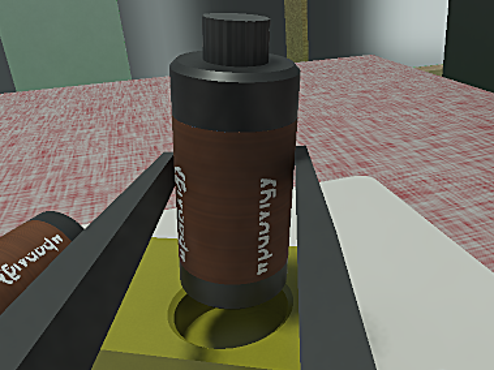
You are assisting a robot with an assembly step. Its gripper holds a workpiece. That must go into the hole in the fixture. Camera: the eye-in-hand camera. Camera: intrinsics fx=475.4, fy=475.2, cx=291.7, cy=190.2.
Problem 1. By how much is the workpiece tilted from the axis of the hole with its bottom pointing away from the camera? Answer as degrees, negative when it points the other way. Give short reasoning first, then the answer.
Bottom at (234, 278)
50 mm back along its center line: (235, 149)
If it were straight, that would be at (218, 149)
The difference has a component of 1.6 px closer to the camera
At about 1.06 px/mm, that's 1.6 / 1.06 = 1.5 mm
Its back end leans asin(1.5 / 50) = 2° that way, so its bottom points farther from the camera
So: 2
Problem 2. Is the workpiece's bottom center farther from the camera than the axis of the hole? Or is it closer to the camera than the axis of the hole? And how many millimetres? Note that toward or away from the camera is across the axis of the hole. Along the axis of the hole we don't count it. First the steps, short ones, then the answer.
Bottom at (234, 278), hole at (231, 303)
Gap along the axis ≈ 9.4 mm
Pushed straight in, it lands at (236, 299)
Its miss has a component of 3.4 px farther from the camera
Scale that way ≈ 1.68 px/mm
Offset = 3.4 / 1.68 = 2.0 mm
So: 2.0 mm farther
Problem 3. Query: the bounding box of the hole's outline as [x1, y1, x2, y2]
[173, 270, 287, 344]
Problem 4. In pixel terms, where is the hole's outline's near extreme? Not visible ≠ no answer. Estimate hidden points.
(235, 343)
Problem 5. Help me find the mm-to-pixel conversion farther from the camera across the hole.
1.7
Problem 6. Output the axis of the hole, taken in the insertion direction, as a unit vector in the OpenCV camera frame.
[0.05, 0.90, 0.42]
